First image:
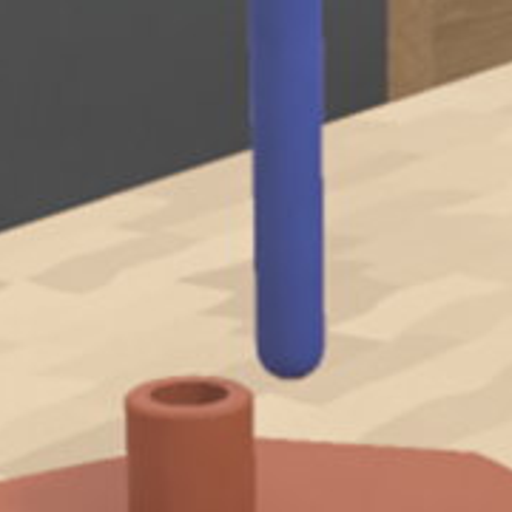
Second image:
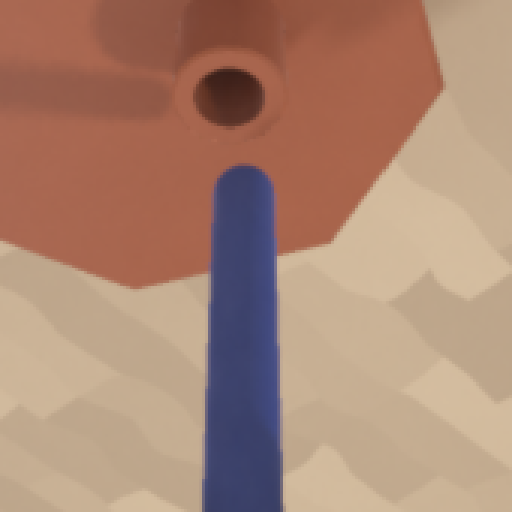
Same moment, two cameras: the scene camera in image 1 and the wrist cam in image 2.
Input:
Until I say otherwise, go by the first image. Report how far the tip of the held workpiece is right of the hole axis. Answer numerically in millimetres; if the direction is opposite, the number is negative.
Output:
9.7
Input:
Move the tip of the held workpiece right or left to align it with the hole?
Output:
left
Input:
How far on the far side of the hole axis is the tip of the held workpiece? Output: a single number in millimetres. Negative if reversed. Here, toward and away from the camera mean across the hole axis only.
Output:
3.6
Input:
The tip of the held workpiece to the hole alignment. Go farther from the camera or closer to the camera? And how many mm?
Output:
closer, 3.6 mm
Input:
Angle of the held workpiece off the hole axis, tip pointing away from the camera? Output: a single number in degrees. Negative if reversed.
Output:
0
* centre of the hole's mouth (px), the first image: (189, 393)
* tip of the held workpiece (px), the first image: (290, 378)
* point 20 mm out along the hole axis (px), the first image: (183, 188)
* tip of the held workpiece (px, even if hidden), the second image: (244, 176)
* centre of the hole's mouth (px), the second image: (229, 98)
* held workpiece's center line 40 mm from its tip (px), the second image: (242, 474)
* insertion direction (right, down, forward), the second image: [-0.02, -0.58, 0.81]
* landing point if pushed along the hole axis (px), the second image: (244, 175)
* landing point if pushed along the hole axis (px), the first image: (290, 380)
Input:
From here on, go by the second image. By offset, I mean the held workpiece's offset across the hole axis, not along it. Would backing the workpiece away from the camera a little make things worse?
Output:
Yes
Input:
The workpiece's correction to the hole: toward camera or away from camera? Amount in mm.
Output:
Toward camera, 10.2 mm.
